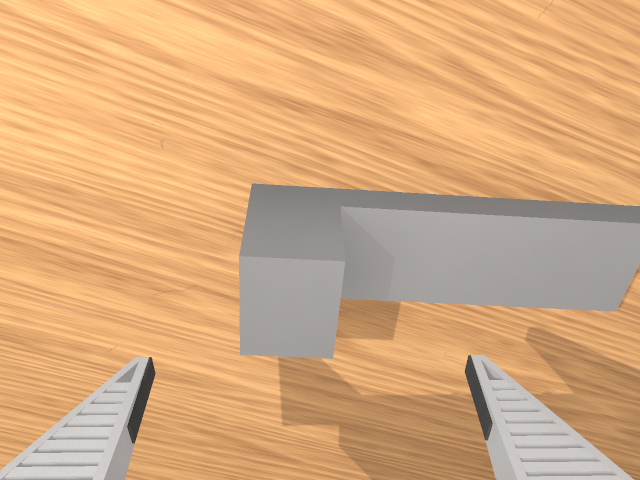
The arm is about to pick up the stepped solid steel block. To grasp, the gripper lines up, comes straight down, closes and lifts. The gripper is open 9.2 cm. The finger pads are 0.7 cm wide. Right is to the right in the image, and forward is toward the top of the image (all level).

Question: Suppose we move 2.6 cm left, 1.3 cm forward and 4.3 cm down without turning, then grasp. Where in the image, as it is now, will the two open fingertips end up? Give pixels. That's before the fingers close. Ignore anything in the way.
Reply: [99, 245] and [367, 245]

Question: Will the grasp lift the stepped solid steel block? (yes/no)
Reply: yes

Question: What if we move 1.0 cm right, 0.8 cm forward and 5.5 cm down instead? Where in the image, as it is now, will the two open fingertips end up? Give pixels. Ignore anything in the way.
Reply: [211, 237] and [461, 236]

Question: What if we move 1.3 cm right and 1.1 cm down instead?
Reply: [205, 336] and [500, 335]
